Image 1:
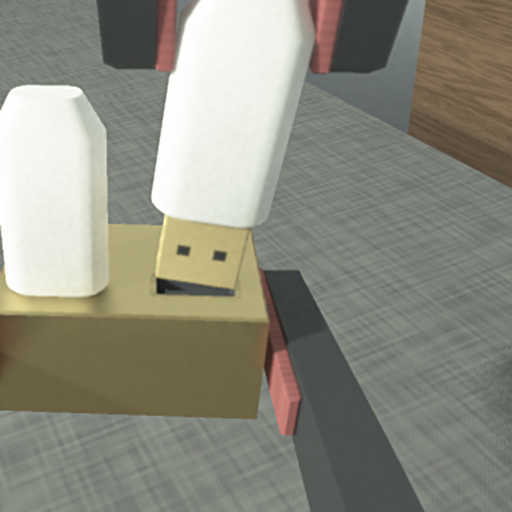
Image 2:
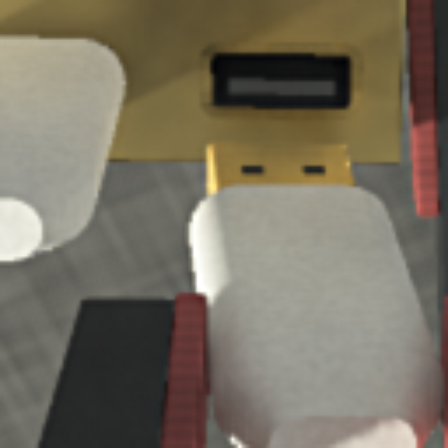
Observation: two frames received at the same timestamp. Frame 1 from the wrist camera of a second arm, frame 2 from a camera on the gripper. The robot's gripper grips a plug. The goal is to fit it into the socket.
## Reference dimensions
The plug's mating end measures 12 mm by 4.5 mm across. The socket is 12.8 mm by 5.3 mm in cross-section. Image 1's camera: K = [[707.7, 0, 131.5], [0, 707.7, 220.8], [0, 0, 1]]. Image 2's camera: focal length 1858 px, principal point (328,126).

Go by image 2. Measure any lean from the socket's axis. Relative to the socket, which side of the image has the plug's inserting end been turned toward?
Left
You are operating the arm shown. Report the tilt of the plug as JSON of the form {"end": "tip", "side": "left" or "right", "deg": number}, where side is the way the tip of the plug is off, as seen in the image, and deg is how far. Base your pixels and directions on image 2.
{"end": "tip", "side": "left", "deg": 6.6}
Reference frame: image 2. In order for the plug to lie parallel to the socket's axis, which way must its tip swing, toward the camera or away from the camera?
Away
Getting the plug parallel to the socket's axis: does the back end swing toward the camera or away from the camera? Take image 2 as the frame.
Toward
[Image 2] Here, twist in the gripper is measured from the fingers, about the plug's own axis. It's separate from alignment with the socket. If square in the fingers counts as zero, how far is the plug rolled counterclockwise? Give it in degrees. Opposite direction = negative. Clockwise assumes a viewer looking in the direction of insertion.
-3.0
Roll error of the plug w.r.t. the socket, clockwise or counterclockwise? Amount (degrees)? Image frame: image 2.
Clockwise, 2.8 degrees
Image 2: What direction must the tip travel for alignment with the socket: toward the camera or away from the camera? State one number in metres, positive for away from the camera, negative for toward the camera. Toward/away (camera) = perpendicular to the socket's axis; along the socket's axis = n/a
-0.0057
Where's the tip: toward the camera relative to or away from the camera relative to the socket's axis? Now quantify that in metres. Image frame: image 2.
Away, 0.0057 m
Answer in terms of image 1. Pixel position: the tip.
(195,274)
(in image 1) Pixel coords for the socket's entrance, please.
(195,286)
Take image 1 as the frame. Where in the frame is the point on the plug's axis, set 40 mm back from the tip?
(249,14)
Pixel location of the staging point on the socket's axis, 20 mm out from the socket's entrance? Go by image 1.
(201,177)
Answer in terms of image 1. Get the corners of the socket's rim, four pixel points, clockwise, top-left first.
(156,275), (233,277), (235,297), (155,294)
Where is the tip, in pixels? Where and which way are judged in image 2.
(275,166)
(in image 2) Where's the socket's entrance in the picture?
(281,81)
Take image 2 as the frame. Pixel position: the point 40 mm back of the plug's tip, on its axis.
(333,409)
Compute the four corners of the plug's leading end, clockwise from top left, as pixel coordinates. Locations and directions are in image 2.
(209,142), (343,143), (340,189), (206,188)
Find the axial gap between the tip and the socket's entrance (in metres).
0.0063 m
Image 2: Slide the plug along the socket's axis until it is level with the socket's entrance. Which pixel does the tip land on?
(276,139)
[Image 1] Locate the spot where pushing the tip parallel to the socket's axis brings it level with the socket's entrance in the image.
(193,307)
